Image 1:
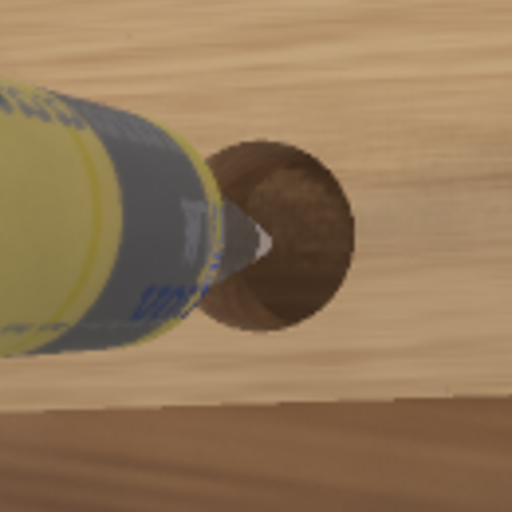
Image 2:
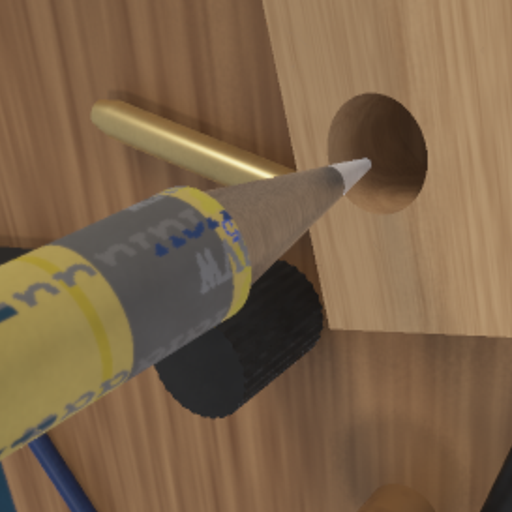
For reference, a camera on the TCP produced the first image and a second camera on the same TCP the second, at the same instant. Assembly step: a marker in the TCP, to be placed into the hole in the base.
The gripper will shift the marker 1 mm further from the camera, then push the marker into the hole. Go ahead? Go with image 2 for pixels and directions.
Not yet. That move goes the wrong way. Shift the marker 1 mm nearer to the camera. Then guide it straight in.
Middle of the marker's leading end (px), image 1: (263, 243)
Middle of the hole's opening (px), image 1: (260, 236)
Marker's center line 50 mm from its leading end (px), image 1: (48, 224)
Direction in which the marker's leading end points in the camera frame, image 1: [0.07, 0.03, 1.00]
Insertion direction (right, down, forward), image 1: [0.07, 0.03, 1.00]
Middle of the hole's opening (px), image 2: (375, 155)
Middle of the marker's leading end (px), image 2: (366, 164)
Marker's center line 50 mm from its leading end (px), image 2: (138, 287)
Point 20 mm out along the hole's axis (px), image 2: (298, 197)
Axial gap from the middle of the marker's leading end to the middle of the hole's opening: 2 mm
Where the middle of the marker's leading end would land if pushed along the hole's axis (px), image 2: (372, 161)
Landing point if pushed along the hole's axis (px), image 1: (268, 244)
